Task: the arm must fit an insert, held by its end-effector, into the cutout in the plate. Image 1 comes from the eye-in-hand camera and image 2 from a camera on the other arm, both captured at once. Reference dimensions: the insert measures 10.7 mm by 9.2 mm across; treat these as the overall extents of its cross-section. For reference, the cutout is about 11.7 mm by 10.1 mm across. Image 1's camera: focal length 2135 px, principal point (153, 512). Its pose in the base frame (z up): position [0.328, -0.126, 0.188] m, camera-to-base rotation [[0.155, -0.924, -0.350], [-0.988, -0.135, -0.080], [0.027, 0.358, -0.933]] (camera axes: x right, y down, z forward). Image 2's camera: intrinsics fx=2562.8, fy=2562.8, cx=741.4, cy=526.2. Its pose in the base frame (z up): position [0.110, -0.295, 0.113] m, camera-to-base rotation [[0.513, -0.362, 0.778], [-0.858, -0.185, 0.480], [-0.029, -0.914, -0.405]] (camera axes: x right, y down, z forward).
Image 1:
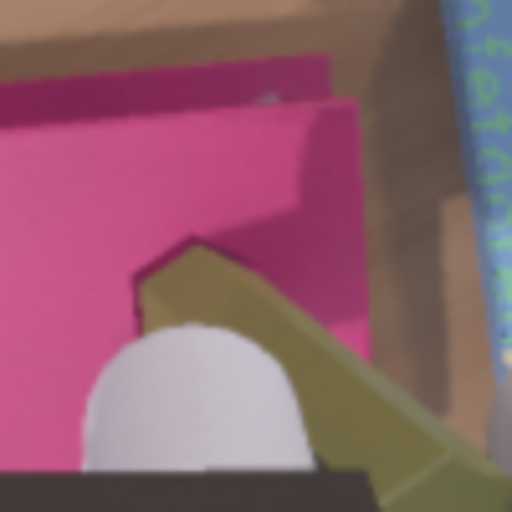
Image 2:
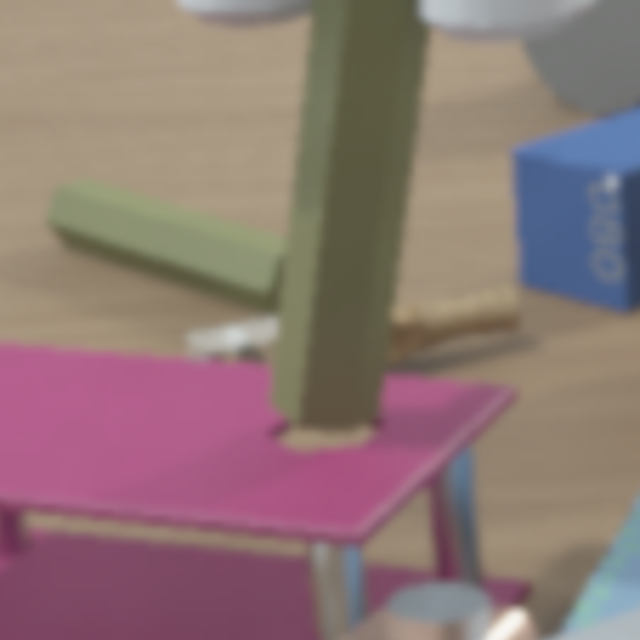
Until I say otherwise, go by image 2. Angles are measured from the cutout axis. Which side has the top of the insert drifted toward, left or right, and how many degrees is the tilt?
Right, 11.2°

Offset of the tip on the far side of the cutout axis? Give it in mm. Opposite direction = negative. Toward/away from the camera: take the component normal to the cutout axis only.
0.0

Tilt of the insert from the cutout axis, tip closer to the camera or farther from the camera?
farther

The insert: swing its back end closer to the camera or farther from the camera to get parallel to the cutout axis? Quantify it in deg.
farther, 5.9°

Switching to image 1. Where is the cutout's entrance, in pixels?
(197, 304)

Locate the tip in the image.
(198, 310)

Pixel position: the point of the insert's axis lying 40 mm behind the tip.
(368, 467)

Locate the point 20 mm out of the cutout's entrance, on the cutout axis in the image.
(210, 380)

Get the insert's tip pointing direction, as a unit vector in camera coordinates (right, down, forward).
[-0.24, -0.33, 0.91]

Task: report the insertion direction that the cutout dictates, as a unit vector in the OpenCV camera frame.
[-0.03, -0.36, 0.93]

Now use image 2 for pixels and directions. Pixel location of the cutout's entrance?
(326, 428)

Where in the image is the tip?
(324, 412)

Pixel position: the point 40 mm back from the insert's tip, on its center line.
(372, 11)

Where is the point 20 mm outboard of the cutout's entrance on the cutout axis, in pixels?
(305, 228)

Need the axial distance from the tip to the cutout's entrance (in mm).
1.7 mm

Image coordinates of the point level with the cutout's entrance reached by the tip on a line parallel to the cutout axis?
(326, 428)

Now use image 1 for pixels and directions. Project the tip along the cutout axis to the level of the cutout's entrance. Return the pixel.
(197, 304)
